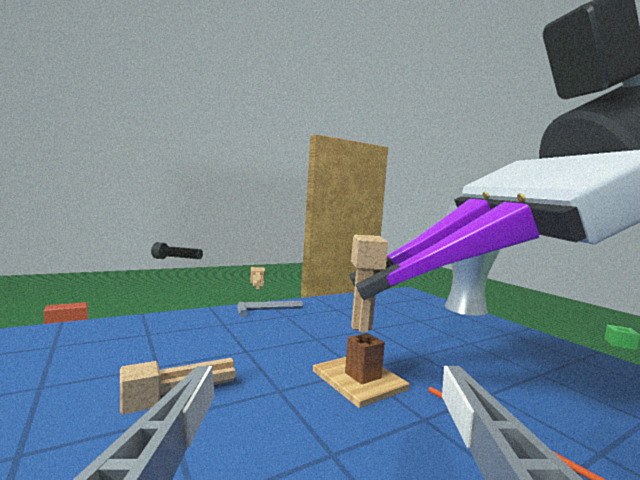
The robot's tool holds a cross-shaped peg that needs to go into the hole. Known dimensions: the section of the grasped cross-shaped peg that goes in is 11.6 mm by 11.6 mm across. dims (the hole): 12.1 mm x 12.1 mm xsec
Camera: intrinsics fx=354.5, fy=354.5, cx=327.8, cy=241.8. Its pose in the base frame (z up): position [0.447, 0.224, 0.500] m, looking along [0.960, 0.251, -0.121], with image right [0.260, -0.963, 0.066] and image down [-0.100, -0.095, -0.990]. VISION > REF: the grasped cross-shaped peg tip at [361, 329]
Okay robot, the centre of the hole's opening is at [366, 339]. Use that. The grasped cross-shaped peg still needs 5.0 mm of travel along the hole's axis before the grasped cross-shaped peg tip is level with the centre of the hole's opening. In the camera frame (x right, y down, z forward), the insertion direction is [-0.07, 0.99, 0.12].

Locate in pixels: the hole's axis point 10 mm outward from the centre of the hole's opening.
[367, 323]

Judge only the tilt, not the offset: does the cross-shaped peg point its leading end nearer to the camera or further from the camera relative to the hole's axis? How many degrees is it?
2 deg further

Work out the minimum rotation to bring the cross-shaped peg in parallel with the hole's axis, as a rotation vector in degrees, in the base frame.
[-1, 2, 0]

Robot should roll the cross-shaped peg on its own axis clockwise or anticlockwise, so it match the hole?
anticlockwise

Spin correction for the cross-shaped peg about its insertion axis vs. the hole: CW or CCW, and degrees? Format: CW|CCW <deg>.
CCW 28

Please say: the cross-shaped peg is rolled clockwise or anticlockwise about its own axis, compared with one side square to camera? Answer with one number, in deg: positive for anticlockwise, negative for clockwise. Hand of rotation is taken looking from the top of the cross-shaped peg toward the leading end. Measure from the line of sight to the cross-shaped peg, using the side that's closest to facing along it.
+14

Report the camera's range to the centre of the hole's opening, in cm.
21.3 cm

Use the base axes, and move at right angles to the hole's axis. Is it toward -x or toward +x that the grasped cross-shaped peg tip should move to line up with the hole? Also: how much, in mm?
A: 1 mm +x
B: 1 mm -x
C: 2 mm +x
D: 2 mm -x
D

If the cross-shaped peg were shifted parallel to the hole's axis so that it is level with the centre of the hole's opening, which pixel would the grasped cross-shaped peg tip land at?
[360, 337]

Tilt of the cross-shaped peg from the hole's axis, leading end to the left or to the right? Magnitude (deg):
1 deg left

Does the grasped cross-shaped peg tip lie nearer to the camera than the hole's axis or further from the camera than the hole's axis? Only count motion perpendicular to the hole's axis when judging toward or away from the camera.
further

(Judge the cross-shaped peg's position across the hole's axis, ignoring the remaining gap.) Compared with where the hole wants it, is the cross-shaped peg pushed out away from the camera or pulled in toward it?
Pushed out

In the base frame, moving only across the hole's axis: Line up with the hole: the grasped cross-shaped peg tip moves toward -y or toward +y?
-y

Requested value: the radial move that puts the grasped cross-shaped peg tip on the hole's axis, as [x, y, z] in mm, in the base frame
[-2.4, -3.4, 0.0]

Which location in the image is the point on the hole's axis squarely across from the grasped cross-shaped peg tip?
[366, 331]
